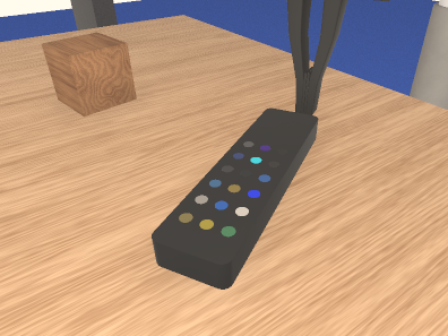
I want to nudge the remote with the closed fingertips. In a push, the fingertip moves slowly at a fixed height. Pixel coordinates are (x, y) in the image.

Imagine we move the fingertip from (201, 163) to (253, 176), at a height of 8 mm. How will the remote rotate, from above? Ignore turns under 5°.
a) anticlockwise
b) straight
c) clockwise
b
